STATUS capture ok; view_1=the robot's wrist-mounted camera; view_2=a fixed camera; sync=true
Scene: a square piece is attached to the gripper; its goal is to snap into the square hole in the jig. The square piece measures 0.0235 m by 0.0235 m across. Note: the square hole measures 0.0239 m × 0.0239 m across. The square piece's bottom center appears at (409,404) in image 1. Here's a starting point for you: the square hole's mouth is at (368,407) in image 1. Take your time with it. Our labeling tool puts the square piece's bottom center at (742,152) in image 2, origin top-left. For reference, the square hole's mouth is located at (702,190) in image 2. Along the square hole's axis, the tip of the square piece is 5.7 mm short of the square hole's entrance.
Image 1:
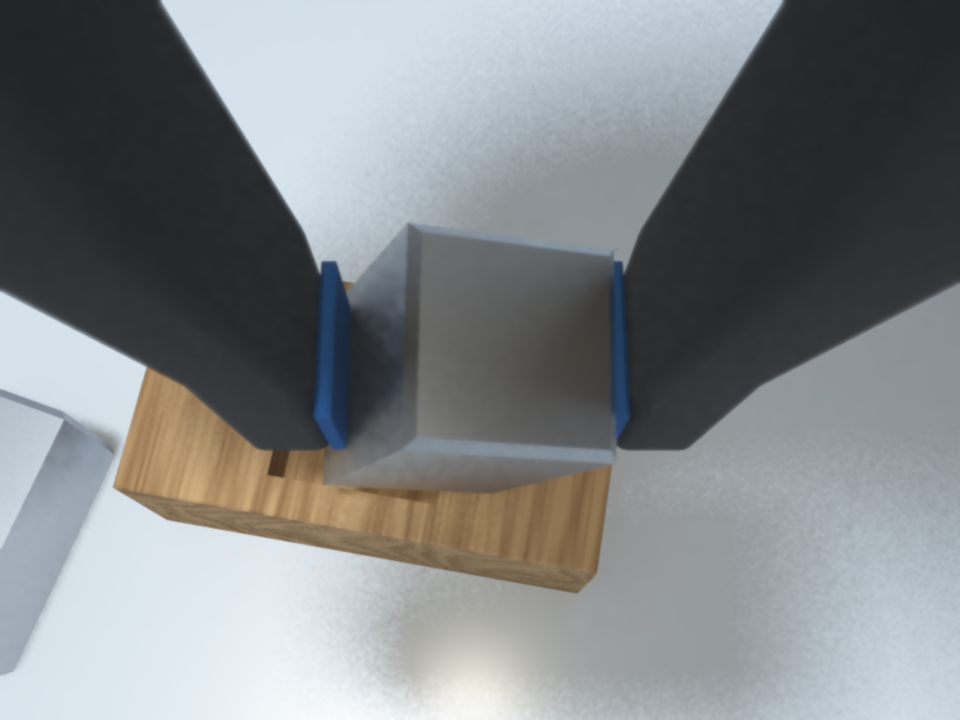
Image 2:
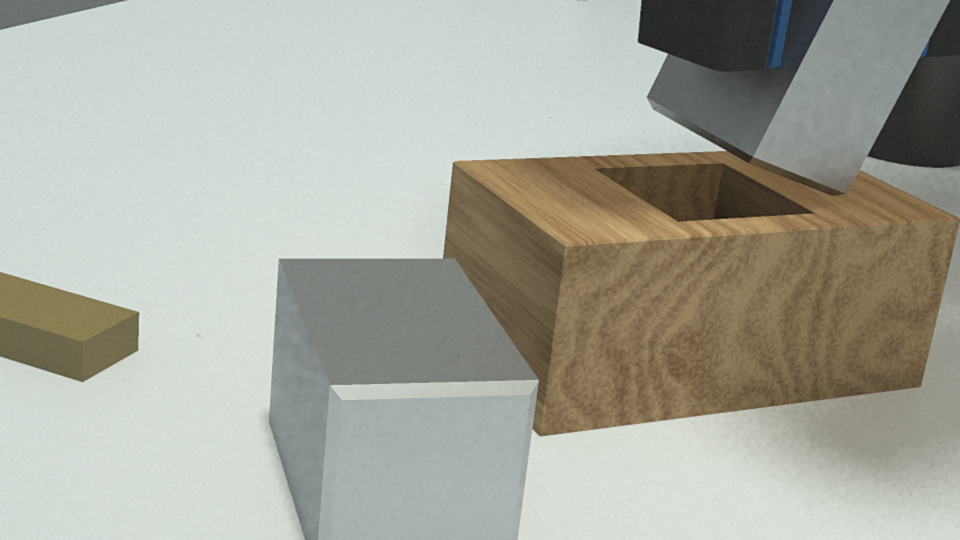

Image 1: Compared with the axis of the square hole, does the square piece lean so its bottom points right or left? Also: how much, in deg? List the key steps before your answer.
Bottom at (409,404)
30 mm back along its center line: (486,359)
If it were straight, that would be at (394,331)
The difference has a component of 80.9 px right
At about 9.08 px/mm, that's 80.9 / 9.08 = 8.9 mm
Its upper end leans asin(8.9 / 30) = 17° that way, so its bottom points left
Answer: Left, 17°
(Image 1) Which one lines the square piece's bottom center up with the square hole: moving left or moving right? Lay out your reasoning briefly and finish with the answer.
Bottom at (409,404), square hole at (368,407)
Gap along the axis ≈ 5.7 mm
Pushed straight in, it lands at (412,414)
Its miss has a component of 39.7 px right
Scale that way ≈ 7.1 px/mm
Offset = 39.7 / 7.1 = 5.6 mm
Answer: Left
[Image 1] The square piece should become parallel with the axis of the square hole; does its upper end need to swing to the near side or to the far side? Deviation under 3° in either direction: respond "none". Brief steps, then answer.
Bottom at (409,404)
30 mm back along its center line: (486,359)
If it were straight, that would be at (394,331)
The difference has a component of 47.0 px to the near side
At about 8.64 px/mm, that's 47.0 / 8.64 = 5.4 mm
Its upper end leans asin(5.4 / 30) = 10° that way, so its bottom points to the far side
Answer: Far side
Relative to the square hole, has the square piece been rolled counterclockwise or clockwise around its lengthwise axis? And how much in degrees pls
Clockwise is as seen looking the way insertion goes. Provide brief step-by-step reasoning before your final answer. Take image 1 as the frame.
Across its bottom, its midline runs from (407,481) to (411,329)
Matched to the square hole, that would run from (394,479) to (424,331)
So it's rolled about 10° counterclockwise
Answer: Counterclockwise, 10°
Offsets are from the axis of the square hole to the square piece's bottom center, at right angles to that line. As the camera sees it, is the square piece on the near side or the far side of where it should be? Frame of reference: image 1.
the near side
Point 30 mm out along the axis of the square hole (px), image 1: (344,338)
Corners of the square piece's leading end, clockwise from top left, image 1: (337,321), (483,336), (481,485), (330,477)
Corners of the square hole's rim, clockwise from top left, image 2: (593,168), (723,163), (815,213), (677,221)
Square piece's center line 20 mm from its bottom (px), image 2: (805,30)
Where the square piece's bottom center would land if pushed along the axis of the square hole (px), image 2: (736,188)
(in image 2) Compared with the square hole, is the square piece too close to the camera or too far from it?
Too far
